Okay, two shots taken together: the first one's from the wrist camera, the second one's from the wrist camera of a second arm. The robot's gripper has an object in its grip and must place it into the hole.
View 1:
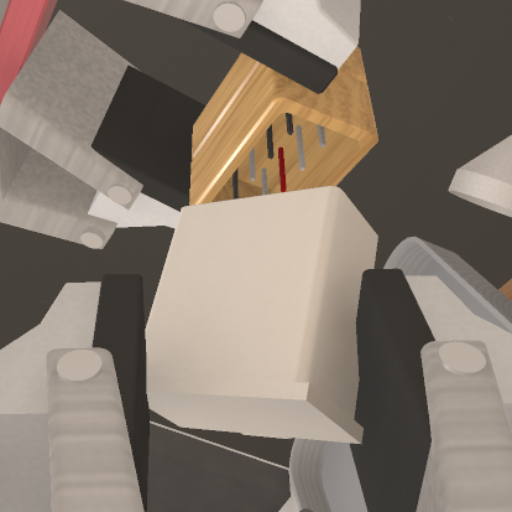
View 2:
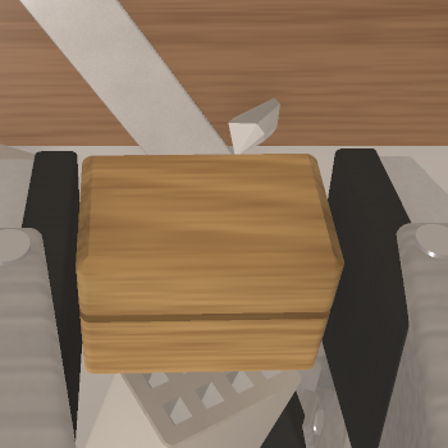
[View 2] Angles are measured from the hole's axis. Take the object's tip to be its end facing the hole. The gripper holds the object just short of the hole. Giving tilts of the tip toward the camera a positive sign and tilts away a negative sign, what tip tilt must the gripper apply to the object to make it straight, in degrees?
+9.3°
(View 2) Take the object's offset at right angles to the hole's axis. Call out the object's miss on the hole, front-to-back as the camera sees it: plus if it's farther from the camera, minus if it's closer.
-2.1 mm
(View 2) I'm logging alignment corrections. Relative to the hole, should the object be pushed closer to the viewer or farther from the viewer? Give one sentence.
It should be pushed farther from the viewer.
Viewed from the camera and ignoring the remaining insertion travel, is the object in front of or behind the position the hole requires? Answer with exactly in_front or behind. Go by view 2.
in_front
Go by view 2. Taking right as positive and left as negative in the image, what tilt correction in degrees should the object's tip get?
-13.5°
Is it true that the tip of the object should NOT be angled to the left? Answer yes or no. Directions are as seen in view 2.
no
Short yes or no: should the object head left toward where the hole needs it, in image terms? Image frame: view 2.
Yes
